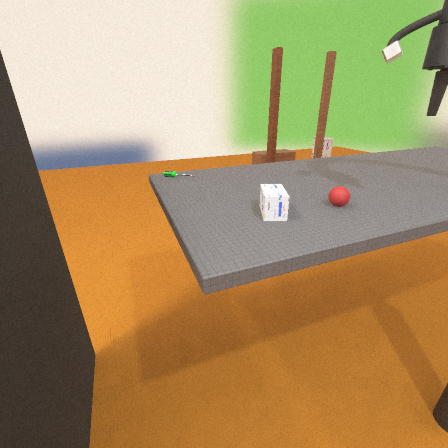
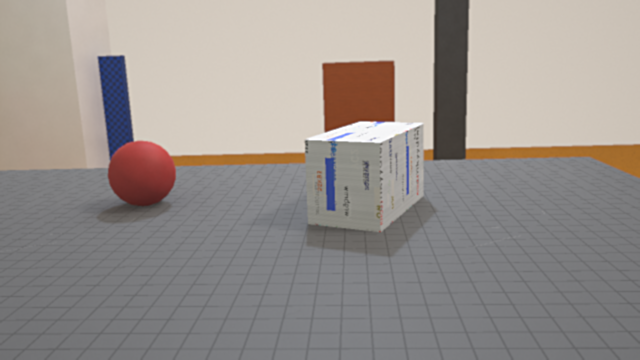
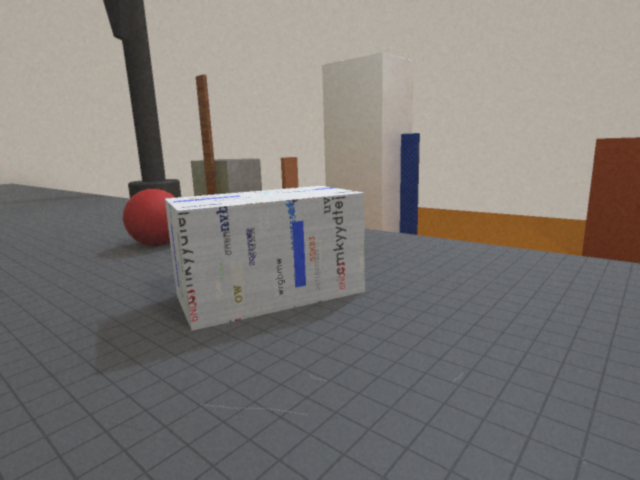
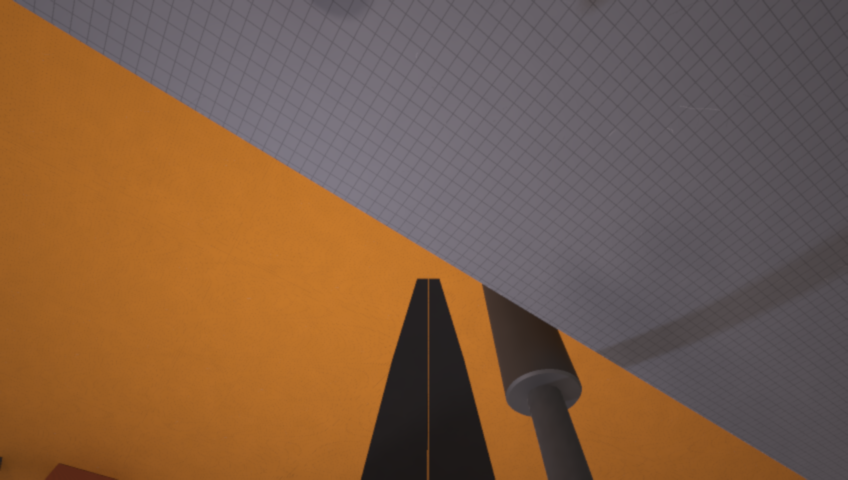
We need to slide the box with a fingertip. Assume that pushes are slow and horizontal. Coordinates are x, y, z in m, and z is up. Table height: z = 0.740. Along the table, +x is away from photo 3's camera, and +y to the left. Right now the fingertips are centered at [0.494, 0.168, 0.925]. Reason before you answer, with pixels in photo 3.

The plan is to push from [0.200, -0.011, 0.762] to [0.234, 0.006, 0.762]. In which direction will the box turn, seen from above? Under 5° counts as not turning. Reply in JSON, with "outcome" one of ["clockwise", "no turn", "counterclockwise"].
Center of mass: [267, 246]
Path: [275, 283] to [246, 259]
Looking along the push, its line passes 0.013 m left of the center of mass.
Pushing on the left turns it clockwise.
Answer: {"outcome": "clockwise"}
